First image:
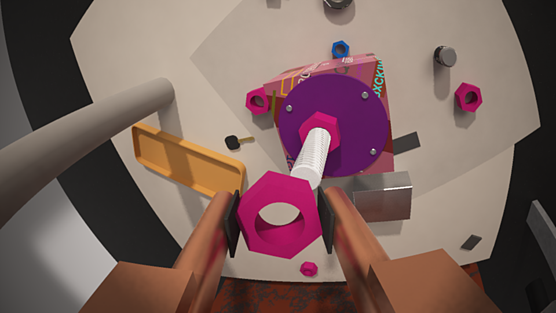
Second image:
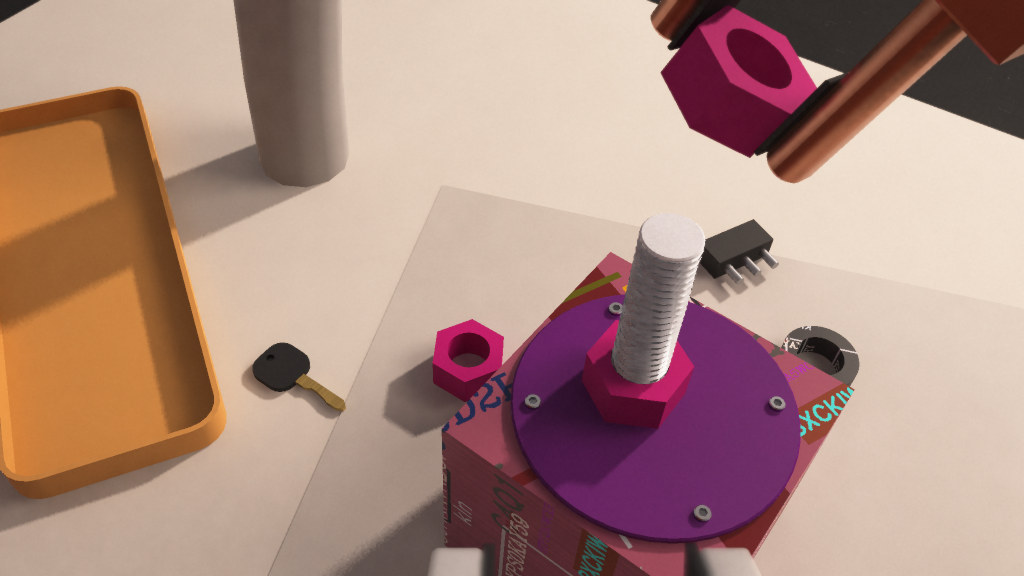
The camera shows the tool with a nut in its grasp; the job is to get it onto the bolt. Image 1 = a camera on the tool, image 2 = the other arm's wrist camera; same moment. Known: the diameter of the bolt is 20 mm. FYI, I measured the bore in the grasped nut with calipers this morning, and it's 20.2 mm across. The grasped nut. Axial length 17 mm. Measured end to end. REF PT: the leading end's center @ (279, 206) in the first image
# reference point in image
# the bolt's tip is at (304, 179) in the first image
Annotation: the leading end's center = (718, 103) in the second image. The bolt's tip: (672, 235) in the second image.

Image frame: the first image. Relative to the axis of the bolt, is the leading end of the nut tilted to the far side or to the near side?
far side

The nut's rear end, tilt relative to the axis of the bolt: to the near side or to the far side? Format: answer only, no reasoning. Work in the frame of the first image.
near side

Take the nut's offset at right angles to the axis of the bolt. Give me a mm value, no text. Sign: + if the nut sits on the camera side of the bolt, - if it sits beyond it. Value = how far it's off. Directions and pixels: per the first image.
10

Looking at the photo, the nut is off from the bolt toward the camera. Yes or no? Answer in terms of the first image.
Yes
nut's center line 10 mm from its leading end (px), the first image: (279, 216)
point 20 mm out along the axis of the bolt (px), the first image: (297, 199)
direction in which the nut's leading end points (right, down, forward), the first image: [-0.01, -0.24, 0.97]
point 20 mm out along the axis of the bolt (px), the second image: (685, 185)
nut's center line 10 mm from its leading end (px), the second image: (742, 77)
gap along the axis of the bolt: 40 mm
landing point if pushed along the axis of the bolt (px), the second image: (689, 210)
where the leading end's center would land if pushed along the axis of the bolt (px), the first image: (298, 163)
